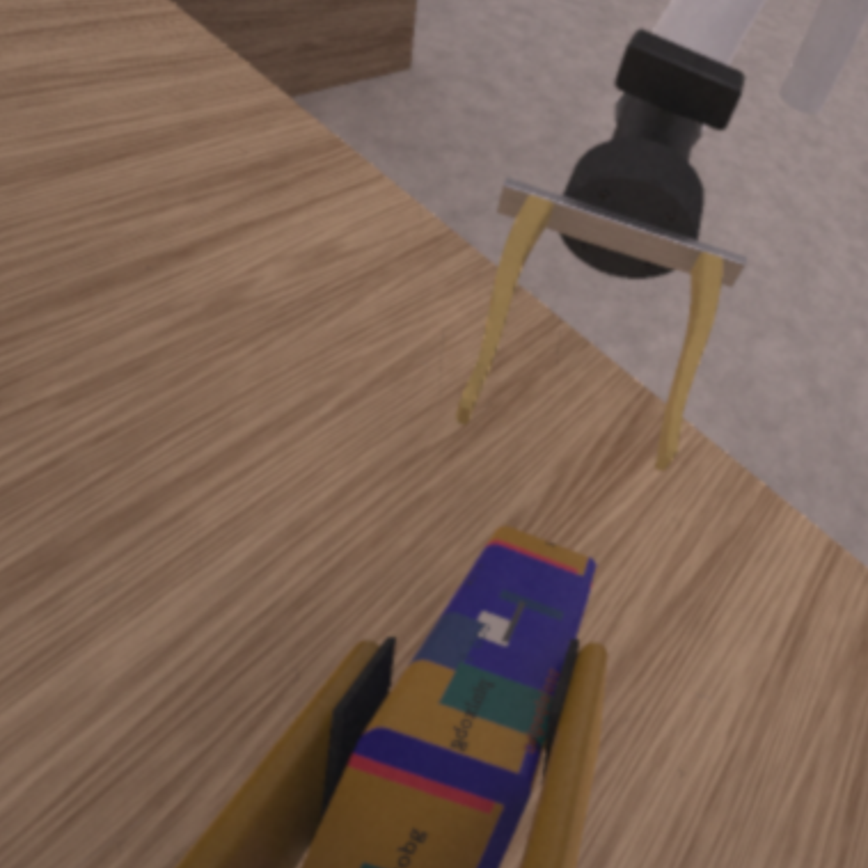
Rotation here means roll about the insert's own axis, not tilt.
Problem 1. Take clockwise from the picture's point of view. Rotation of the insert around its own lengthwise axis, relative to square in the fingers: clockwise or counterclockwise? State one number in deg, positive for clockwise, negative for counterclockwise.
+19
